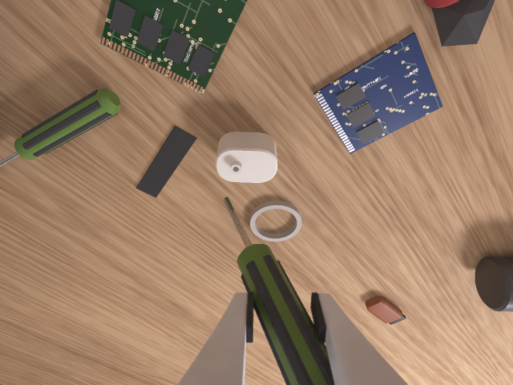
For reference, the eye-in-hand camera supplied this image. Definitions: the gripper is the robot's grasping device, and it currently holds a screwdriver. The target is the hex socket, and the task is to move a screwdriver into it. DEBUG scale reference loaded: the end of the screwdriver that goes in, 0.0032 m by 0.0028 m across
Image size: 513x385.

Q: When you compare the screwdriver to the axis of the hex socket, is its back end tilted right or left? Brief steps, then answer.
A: Tip at [226, 199]
50 mm back along its center line: [265, 279]
If it were straight, that would be at [216, 286]
The difference has a component of 48.1 px right
At about 2.61 px/mm, that's 48.1 / 2.61 = 18.4 mm
Its back end leans asin(18.4 / 50) = 22° that way, so its tip points left
Final answer: right

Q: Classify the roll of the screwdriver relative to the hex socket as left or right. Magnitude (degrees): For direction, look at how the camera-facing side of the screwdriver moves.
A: Unclear from this view: somewhere between 34° left and 19° right. I'd look again from closer, or from another side.

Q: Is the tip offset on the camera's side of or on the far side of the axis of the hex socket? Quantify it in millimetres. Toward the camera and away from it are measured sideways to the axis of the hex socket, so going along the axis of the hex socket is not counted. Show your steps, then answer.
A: Tip at [226, 199], hex socket at [236, 169]
Gap along the axis ≈ 37.0 mm
Pushed straight in, it lands at [231, 156]
Its miss has a component of 12.5 px towards the camera
Scale that way ≈ 1.41 px/mm
Offset = 12.5 / 1.41 = 8.9 mm
Final answer: 8.9 mm to the camera's side
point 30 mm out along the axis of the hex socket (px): [232, 203]
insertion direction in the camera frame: [0.01, -0.64, 0.77]
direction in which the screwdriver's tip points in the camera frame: [-0.36, -0.61, 0.71]
